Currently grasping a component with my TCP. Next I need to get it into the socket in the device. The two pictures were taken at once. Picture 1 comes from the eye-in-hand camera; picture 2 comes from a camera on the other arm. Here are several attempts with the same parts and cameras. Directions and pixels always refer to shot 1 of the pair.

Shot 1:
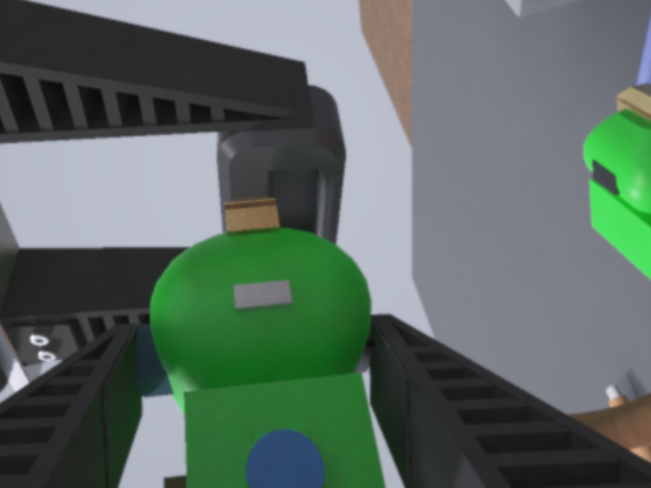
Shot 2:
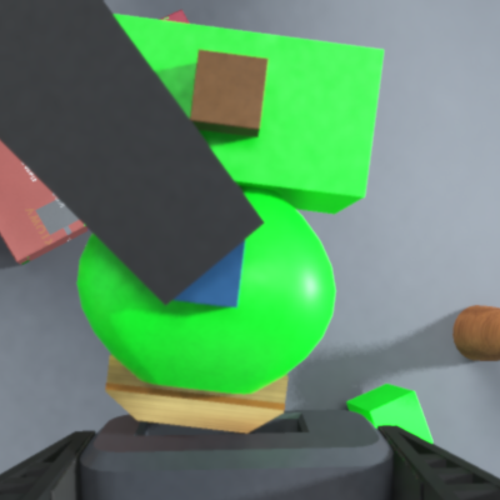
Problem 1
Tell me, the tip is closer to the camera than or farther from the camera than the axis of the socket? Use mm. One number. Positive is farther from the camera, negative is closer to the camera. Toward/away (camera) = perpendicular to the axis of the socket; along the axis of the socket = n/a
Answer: -5
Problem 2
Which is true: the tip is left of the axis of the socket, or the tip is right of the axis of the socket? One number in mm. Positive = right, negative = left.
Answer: -10
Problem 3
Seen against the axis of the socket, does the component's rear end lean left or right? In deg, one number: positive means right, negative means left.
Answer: 3
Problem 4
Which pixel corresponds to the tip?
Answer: (248, 223)

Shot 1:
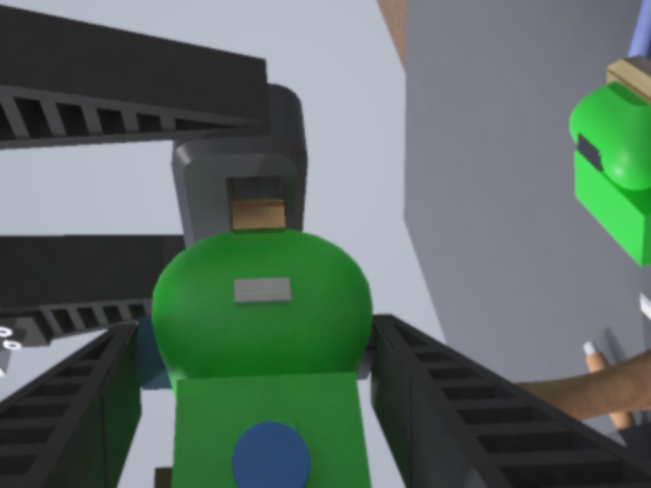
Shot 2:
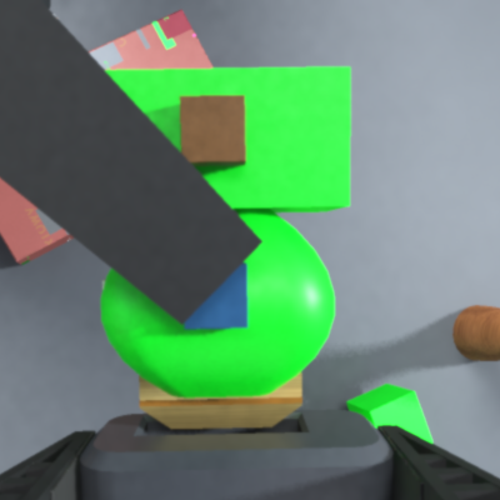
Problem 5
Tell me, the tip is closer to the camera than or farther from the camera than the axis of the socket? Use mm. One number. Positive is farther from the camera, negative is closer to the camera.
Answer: 0
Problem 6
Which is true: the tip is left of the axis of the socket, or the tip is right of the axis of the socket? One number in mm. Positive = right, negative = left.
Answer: 0
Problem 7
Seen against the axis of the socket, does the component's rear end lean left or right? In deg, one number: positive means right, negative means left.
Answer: 0
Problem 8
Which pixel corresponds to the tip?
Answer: (257, 225)

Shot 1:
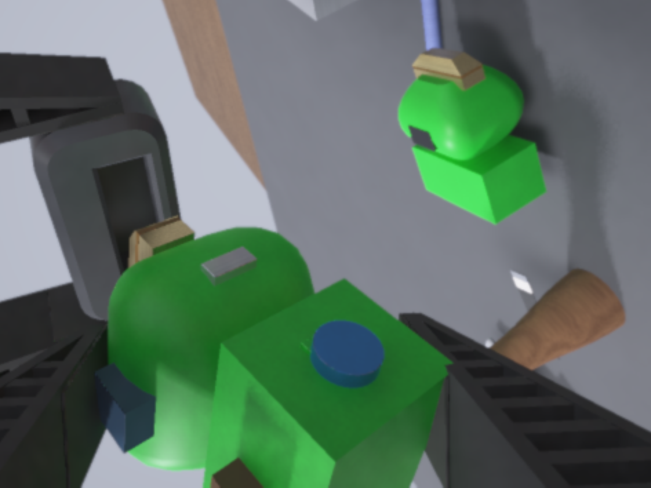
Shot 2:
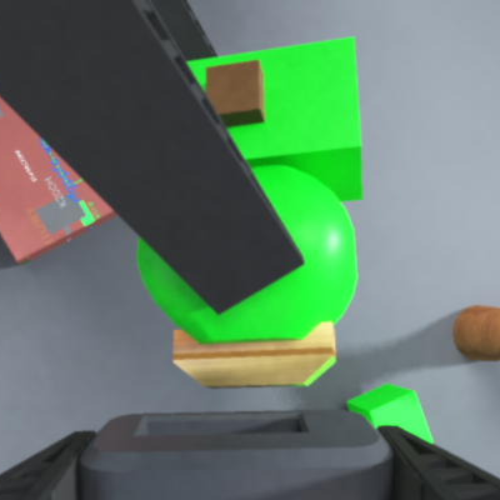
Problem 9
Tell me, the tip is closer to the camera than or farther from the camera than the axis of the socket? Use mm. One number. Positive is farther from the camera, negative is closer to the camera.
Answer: 6
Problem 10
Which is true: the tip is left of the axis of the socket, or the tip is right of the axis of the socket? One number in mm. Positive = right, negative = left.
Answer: -2
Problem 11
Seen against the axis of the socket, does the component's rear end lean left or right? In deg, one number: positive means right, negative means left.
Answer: 19
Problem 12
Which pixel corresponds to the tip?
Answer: (141, 270)

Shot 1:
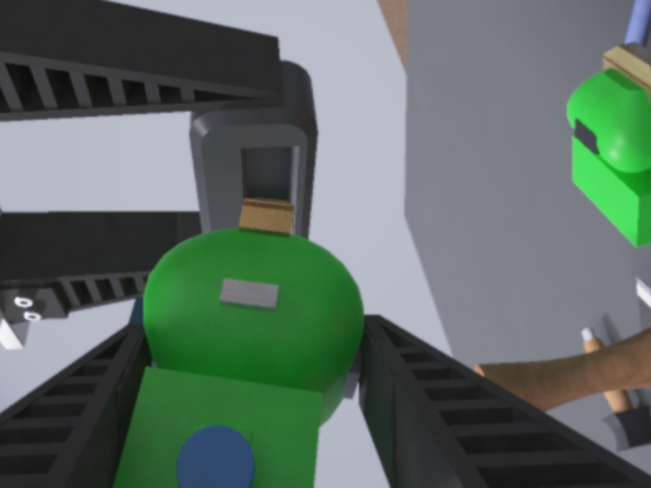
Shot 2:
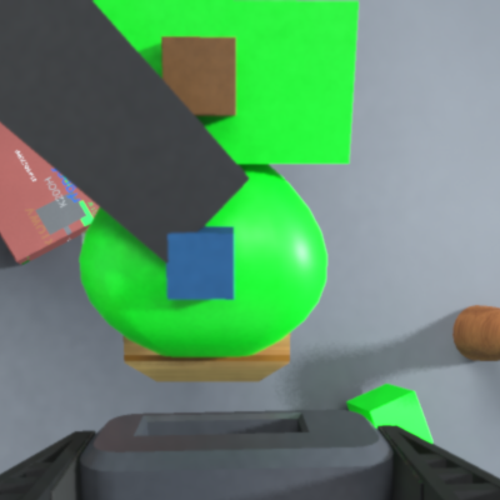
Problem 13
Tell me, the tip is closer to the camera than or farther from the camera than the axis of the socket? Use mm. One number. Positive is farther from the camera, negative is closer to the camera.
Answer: -2
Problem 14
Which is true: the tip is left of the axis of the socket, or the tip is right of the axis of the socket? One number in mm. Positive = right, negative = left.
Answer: 0
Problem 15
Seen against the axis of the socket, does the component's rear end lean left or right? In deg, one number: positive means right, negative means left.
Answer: -11
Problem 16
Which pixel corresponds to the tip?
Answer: (272, 225)

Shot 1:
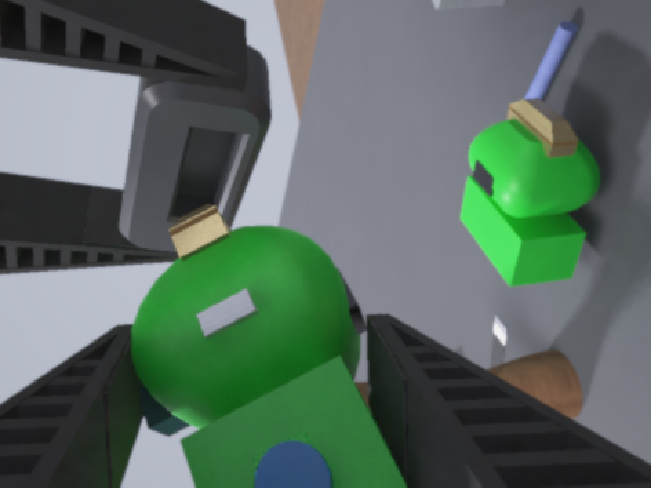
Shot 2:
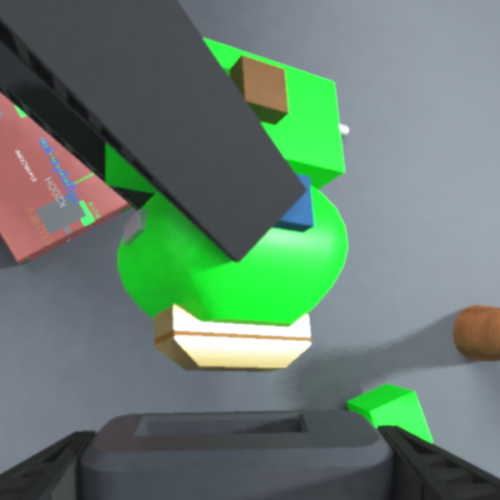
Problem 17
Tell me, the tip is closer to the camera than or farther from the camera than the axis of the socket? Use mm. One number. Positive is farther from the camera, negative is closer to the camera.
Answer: 3
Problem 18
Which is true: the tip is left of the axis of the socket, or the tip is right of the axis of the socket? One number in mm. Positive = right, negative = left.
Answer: 1
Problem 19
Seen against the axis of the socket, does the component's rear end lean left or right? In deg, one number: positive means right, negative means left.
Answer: 21
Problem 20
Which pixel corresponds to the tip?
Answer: (208, 231)

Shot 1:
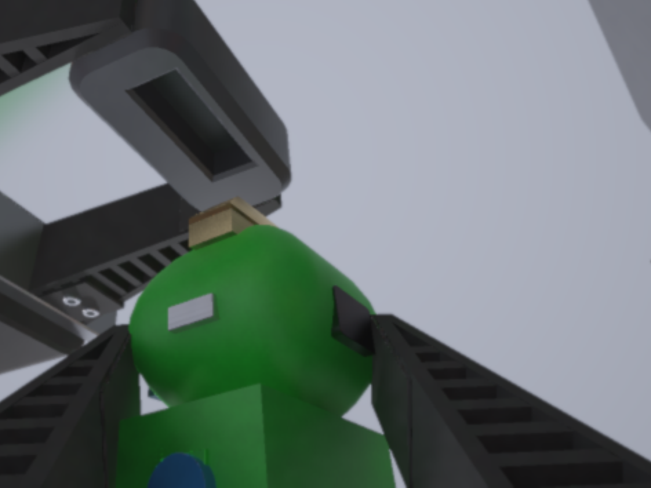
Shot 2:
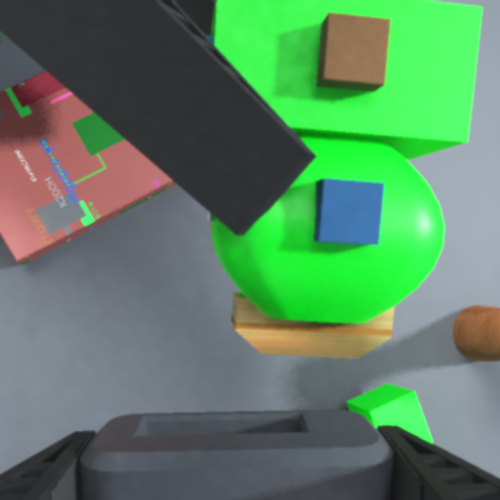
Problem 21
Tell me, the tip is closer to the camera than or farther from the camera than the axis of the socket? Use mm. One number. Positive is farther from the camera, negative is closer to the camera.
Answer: 13
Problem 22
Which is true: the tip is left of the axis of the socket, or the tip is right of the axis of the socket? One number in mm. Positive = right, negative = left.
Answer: 11
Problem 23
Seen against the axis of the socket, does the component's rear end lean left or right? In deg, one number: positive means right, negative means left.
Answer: 2
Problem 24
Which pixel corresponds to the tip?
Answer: (251, 220)
